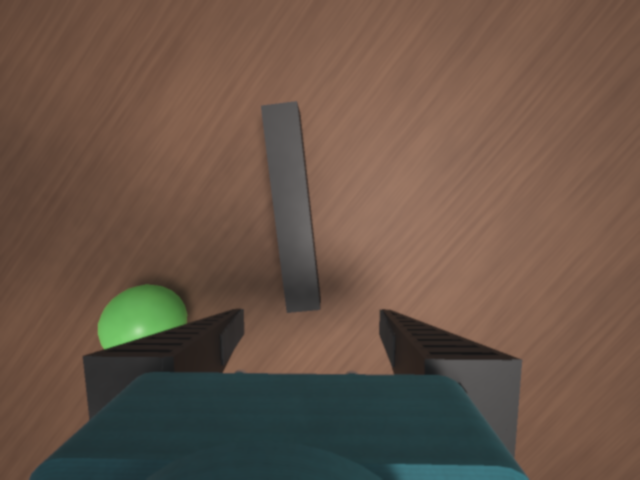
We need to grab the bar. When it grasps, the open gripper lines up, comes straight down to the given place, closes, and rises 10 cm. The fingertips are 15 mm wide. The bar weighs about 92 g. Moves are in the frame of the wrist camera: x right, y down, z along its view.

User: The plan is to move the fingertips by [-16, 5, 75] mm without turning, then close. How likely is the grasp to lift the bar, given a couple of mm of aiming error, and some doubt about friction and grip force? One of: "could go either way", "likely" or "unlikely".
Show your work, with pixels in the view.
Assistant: Open fingertips: [248, 302] and [341, 302]
Their height above the table: 4 mm
Way in: clear.
The fingers overlap it by 22 mm from their tips.
Width at the pads: 25 mm
Once gripped, the pads press on it head-on.
Weight: about 92 g
Center of mass: [293, 211], 74 mm horizontally from the middle of where it's gripped
The pads can hold that.
Answer: likely

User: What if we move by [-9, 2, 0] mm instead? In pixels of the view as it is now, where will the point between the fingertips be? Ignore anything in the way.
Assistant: [296, 325]

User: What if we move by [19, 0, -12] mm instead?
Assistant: [345, 327]

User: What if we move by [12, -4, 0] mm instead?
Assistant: [331, 314]

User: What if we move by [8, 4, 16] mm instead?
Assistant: [324, 320]
